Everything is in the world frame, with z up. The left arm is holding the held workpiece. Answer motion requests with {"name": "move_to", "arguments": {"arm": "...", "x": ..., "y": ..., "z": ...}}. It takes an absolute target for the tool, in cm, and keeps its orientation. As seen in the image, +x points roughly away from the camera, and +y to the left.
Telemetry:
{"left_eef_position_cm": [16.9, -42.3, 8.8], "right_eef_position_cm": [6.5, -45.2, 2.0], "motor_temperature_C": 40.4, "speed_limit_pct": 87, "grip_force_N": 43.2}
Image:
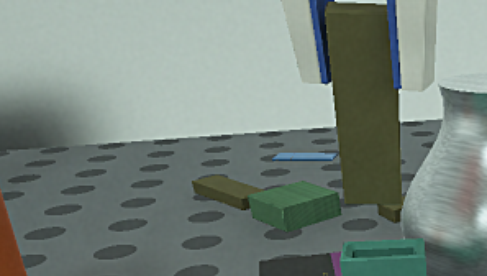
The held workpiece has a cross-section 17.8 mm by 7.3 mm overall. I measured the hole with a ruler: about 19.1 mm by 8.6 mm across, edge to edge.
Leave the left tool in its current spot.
{"name": "move_to", "arguments": {"arm": "left", "x": 16.9, "y": -42.3, "z": 8.8}}
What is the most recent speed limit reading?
87%
